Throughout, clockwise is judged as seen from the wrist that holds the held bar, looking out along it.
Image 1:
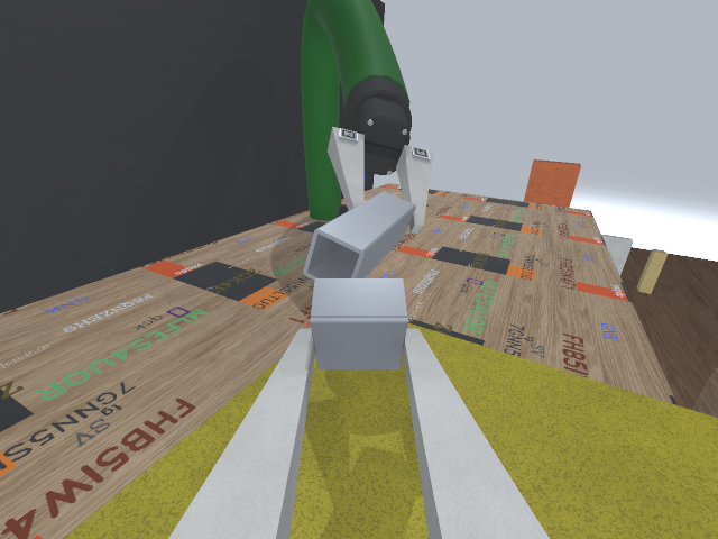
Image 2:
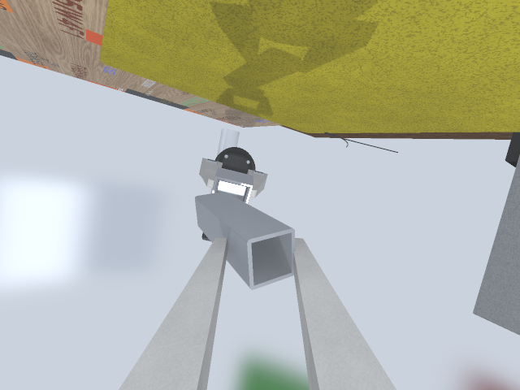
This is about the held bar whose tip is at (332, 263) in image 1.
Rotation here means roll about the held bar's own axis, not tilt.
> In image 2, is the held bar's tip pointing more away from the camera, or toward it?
away
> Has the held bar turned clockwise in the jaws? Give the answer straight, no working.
no
